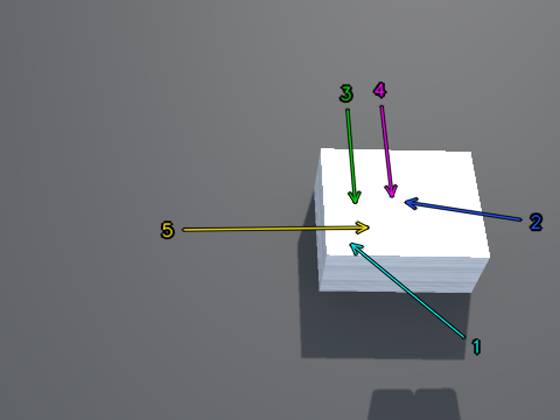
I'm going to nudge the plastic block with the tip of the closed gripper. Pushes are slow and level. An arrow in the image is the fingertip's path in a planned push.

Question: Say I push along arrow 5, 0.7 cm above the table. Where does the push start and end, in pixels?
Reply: From (183, 229) to (366, 227)

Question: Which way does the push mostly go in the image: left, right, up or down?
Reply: right

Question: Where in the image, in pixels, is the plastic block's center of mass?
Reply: (395, 220)

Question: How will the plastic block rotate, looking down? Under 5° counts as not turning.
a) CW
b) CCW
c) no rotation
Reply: c
